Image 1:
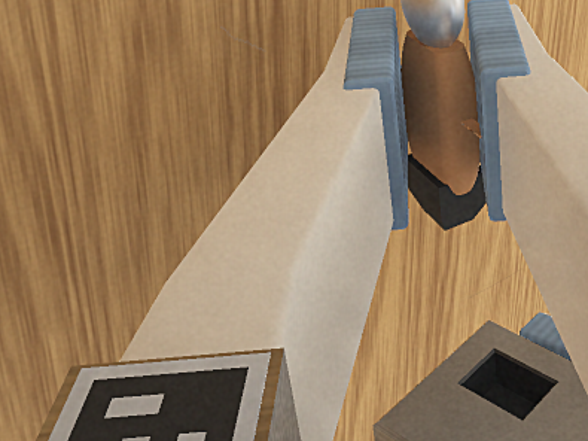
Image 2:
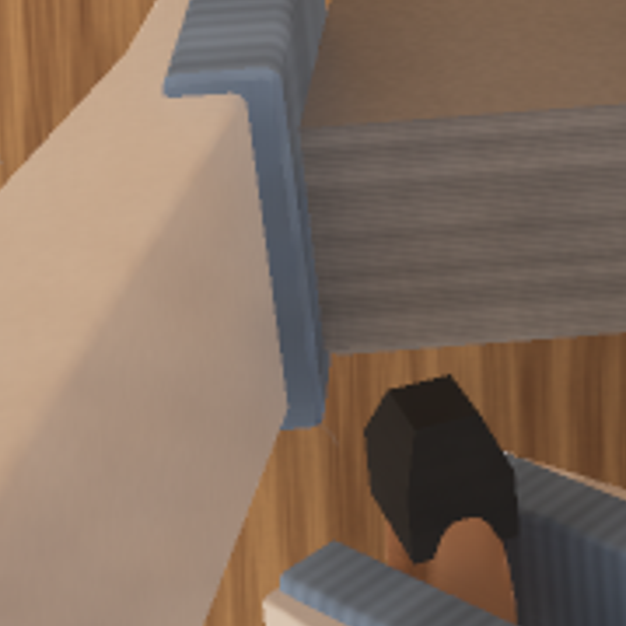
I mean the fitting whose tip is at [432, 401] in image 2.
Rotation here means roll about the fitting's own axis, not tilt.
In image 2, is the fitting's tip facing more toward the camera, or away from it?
toward

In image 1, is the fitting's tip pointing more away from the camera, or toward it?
away

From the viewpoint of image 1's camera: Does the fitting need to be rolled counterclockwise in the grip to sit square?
no

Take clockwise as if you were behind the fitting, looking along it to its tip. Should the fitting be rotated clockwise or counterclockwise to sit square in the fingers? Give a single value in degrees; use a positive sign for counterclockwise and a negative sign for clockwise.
-28
